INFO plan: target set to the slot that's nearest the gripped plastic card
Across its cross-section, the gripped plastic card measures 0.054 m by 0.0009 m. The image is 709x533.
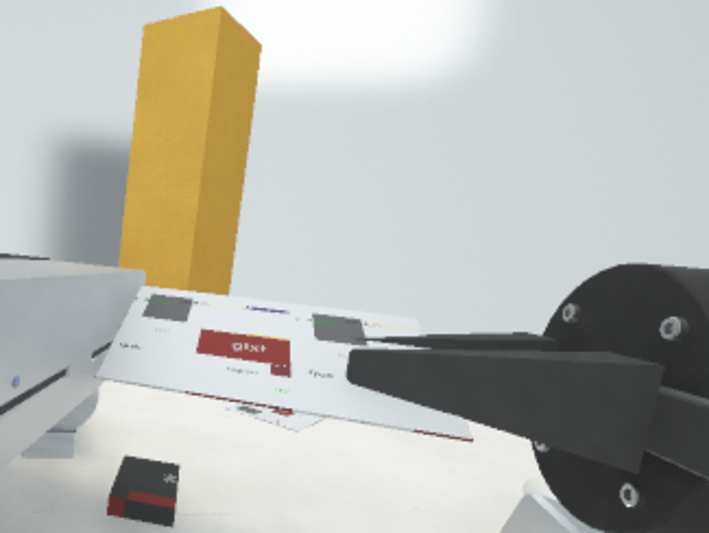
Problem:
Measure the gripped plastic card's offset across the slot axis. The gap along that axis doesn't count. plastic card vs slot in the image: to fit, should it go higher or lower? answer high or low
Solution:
low
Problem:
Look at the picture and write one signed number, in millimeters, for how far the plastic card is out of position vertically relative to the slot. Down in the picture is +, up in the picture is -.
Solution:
-5 mm
